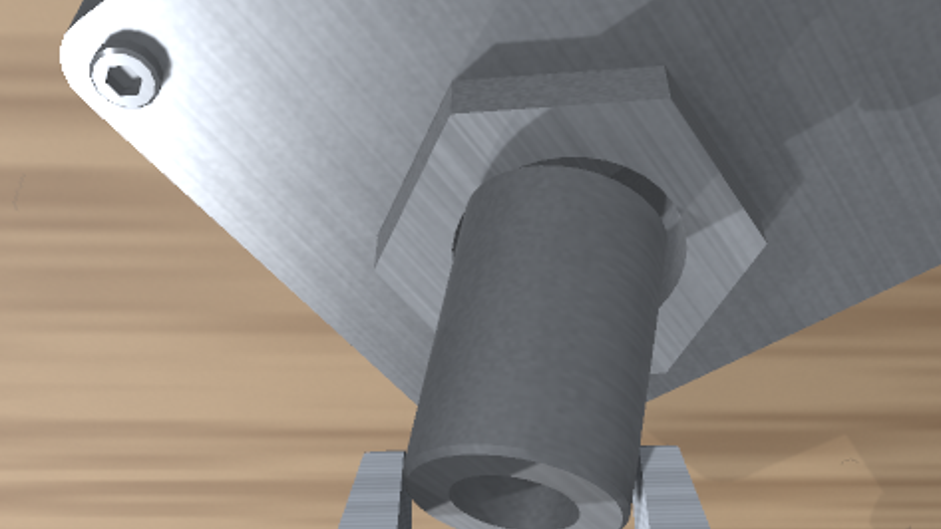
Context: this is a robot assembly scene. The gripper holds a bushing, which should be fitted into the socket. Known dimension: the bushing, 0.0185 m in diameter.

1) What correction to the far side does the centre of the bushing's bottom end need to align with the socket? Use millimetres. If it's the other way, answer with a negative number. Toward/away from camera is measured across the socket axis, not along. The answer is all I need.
+5.2

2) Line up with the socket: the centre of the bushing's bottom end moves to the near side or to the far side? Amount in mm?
5.2 mm to the far side

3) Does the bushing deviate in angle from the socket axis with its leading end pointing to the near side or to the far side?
Near side

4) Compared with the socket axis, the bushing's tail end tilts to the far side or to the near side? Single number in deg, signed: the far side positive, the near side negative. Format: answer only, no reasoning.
+15.1

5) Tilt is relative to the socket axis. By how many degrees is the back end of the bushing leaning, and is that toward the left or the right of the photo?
11.9°, toward the left.

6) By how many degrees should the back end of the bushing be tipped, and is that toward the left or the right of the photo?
11.9°, toward the right.

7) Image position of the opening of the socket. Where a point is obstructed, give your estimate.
[569, 257]

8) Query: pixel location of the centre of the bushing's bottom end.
[565, 234]

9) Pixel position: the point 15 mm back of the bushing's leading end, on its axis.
[538, 376]

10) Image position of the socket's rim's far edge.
[575, 343]

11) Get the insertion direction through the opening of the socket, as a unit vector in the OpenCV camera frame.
[-0.03, -0.72, 0.69]

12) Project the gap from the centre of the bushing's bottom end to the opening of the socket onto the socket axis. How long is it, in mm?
3.2 mm

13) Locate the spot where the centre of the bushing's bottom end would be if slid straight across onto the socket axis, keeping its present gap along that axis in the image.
[571, 278]

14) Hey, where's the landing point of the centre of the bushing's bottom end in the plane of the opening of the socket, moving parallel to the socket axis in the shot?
[563, 213]

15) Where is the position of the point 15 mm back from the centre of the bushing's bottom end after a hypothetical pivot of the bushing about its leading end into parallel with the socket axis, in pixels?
[573, 347]

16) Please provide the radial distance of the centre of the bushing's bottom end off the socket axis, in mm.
5.2
